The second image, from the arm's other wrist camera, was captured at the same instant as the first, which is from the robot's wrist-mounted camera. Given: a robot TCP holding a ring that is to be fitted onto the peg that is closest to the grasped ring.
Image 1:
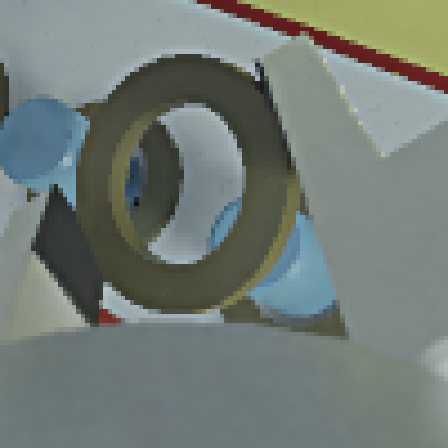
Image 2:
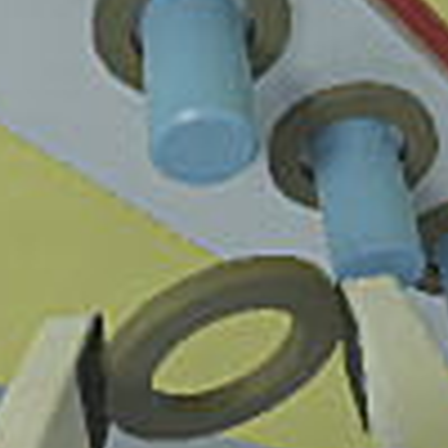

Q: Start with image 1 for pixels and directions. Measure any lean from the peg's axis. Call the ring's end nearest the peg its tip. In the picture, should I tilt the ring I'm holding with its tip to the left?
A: Yes
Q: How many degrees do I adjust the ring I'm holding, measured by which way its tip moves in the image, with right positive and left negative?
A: -16.0°
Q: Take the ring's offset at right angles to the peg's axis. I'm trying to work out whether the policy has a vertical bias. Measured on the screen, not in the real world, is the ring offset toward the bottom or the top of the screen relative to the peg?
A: Top
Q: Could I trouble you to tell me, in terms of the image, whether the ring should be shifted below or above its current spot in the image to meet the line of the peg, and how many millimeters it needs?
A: Below, 2.2 mm
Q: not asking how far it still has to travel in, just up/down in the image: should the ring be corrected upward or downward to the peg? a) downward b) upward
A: a
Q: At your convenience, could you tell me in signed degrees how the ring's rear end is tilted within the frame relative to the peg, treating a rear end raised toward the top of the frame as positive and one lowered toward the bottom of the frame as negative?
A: -7.7°
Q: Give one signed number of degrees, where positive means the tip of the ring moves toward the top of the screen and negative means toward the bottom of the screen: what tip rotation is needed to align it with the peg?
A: -7.7
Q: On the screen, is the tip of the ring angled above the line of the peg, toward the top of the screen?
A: Yes
